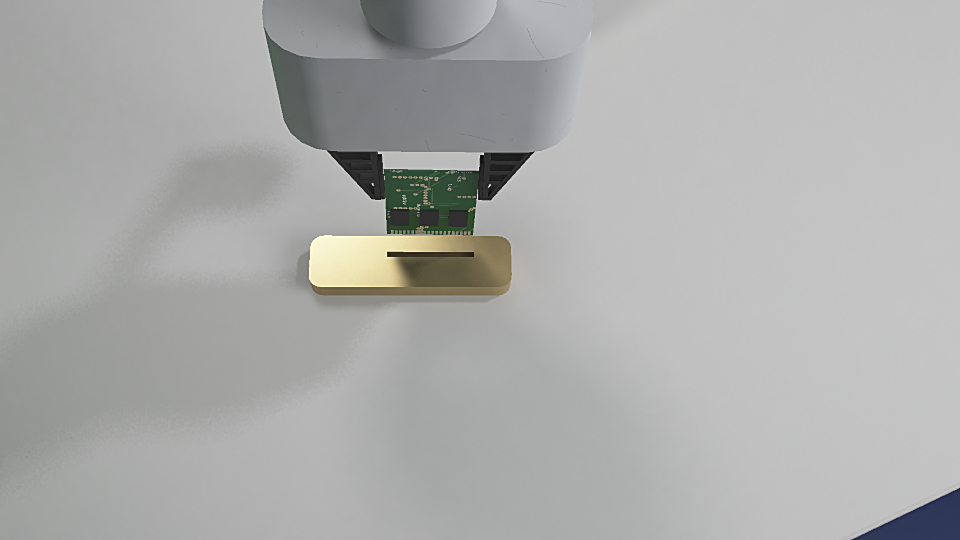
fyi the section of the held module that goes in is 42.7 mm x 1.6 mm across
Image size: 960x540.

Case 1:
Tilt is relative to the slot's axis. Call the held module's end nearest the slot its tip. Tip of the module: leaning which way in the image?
Left
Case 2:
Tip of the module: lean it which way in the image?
Right
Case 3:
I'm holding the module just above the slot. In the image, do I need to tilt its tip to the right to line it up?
Yes
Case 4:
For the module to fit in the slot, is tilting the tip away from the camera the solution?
Yes
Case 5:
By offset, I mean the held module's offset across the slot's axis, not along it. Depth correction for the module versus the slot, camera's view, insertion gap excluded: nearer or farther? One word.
nearer
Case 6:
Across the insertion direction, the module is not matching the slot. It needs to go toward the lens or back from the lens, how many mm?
Toward the lens, 6 mm.
